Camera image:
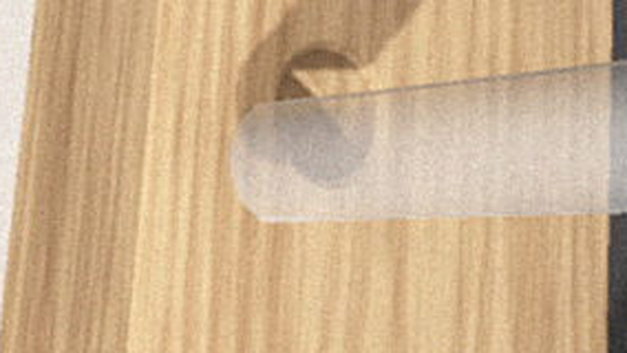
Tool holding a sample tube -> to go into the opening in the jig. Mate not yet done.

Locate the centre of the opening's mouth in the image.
(333, 114)
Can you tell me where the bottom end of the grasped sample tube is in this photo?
(264, 162)
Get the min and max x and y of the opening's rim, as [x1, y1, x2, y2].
[281, 48, 381, 180]
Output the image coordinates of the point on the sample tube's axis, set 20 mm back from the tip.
(402, 152)
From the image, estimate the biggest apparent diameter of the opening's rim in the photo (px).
132
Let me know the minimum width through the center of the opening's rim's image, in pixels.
100
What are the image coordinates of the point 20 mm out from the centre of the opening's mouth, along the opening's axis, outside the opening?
(438, 101)
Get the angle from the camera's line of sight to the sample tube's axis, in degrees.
50
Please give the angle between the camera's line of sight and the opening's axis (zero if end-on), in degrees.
41
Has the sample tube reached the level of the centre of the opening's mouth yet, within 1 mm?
no
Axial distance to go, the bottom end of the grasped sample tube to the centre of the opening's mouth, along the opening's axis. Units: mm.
7 mm
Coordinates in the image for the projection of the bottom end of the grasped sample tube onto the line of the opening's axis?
(366, 110)
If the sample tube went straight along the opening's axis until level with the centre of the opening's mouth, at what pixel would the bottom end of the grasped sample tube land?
(232, 165)
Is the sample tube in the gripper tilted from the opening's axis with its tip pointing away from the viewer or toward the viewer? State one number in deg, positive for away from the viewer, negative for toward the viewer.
-13
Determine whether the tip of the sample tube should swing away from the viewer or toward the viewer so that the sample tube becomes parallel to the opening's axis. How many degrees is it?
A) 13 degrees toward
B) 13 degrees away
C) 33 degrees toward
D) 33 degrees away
B
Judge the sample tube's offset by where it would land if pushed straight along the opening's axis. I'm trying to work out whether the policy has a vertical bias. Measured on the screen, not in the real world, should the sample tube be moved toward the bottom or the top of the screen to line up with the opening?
Top
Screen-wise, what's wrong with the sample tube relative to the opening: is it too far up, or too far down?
It's too far down on the screen.
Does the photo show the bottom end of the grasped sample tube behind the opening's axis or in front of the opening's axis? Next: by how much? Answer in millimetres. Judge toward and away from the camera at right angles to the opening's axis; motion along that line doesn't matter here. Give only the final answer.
18 mm in front
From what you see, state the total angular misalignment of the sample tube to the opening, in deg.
13
